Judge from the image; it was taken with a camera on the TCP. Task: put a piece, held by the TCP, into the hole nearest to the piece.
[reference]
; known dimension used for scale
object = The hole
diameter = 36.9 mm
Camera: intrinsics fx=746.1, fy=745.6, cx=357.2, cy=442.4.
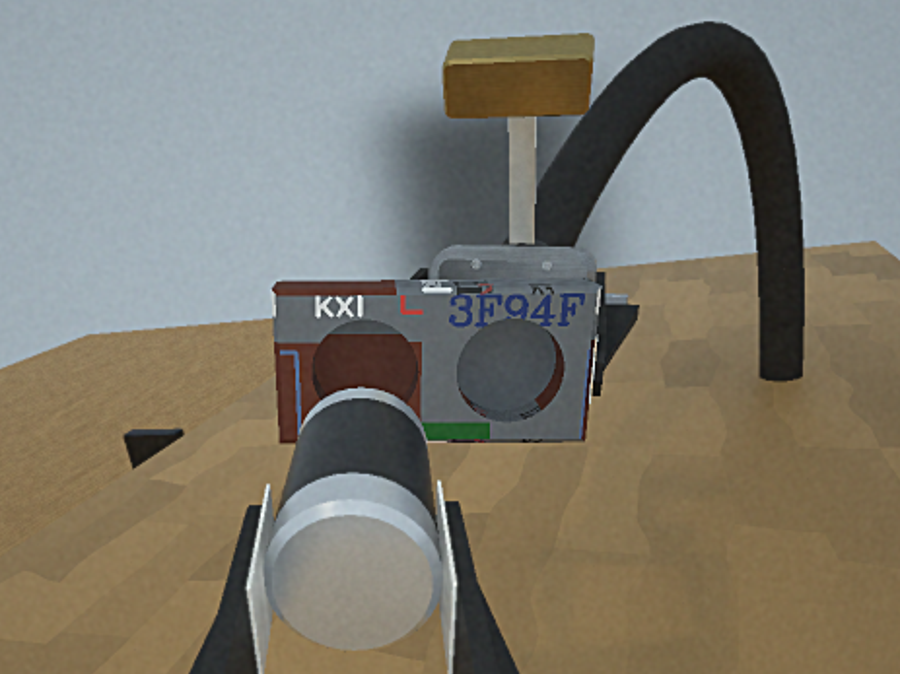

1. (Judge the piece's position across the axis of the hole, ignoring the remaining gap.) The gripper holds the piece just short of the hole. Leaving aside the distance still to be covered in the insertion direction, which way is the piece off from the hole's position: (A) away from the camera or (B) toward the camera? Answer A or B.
A

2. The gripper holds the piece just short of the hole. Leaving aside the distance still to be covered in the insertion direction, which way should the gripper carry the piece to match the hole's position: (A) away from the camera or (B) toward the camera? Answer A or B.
B

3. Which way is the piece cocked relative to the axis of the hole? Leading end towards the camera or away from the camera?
Towards

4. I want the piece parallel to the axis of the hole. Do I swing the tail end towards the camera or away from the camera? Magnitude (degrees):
Towards, 3°

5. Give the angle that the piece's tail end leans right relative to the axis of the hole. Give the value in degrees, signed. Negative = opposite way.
-1

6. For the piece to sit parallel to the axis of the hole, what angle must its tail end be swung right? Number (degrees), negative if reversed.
1
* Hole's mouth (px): [364, 372]
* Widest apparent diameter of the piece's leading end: 113 px
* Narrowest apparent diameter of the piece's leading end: 103 px
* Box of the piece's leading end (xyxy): [306, 392, 418, 495]
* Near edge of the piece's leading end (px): [364, 392]
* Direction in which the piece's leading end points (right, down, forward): [0.04, -0.40, 0.92]
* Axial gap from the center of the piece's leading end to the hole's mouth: 64 mm
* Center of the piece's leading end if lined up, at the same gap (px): [362, 437]
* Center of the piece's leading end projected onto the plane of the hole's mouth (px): [364, 379]
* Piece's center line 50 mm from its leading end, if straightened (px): [358, 534]
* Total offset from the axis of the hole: 2 mm
